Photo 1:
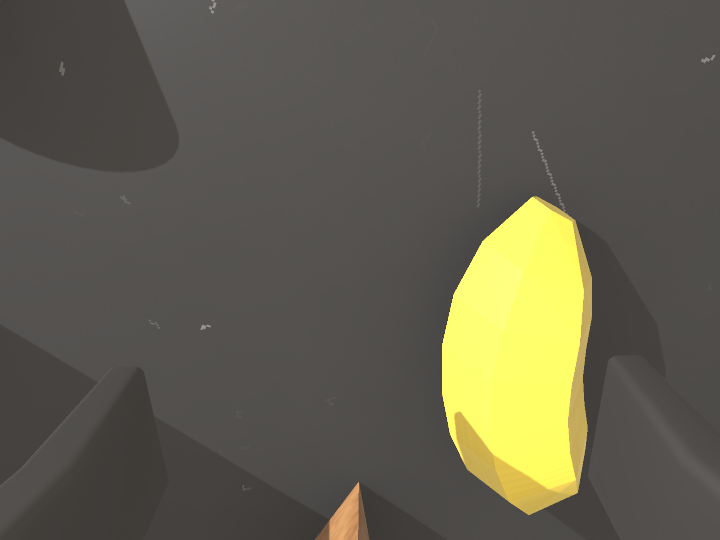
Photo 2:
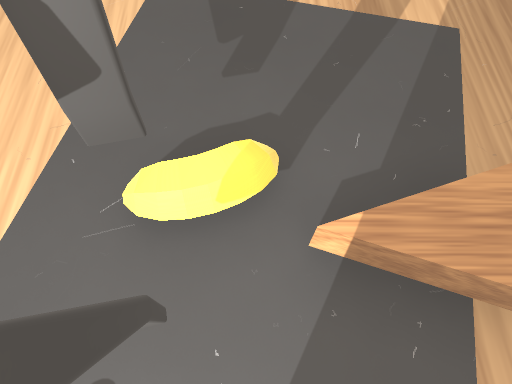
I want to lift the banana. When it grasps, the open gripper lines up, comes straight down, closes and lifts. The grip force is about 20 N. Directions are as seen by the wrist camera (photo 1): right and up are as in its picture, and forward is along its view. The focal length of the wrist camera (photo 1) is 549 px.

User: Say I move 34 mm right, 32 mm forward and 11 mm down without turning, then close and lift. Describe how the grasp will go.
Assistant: The fingers miss it, and close on air.

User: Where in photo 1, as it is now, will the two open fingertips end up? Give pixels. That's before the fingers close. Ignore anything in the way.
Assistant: [383, 435] and [698, 429]

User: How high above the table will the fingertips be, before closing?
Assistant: 38 mm

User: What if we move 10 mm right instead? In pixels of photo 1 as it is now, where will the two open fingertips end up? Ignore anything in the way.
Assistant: [227, 429] and [668, 421]
